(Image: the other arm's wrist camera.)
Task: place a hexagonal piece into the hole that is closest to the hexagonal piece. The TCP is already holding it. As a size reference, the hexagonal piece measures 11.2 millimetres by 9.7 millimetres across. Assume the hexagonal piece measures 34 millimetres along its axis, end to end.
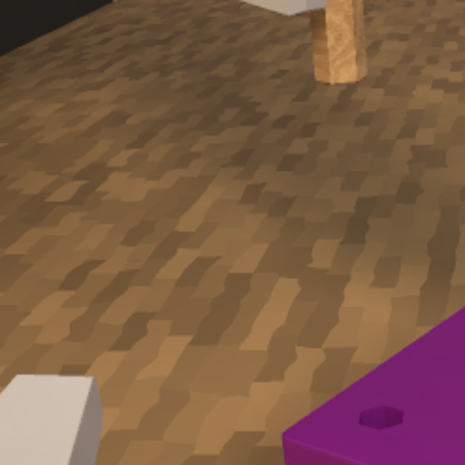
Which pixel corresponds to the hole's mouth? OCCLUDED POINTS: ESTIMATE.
(381, 417)

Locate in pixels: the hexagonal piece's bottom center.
(341, 80)

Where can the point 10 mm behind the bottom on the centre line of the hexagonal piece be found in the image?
(337, 30)

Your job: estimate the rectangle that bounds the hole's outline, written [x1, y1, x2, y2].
[358, 405, 403, 429]

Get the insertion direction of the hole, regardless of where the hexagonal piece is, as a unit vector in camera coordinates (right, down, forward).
[0.06, 0.85, 0.52]

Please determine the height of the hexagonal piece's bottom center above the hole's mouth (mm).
84.7 mm

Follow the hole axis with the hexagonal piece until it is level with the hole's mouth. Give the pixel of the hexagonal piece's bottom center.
(365, 422)

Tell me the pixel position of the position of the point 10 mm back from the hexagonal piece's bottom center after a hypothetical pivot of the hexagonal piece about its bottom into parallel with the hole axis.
(337, 30)

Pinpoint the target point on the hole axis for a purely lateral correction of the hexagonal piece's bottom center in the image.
(360, 76)

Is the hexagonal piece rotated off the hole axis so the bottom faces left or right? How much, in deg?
0 deg

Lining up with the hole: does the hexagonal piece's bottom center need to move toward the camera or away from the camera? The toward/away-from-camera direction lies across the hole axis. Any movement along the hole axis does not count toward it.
Away

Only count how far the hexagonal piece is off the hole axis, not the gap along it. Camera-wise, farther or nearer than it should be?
Nearer

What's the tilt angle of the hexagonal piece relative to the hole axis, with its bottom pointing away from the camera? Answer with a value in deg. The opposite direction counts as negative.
0

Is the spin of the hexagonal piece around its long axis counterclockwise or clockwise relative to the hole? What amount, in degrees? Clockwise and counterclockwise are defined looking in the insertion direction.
Clockwise, 16 deg

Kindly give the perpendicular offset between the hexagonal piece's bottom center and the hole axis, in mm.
4.6 mm
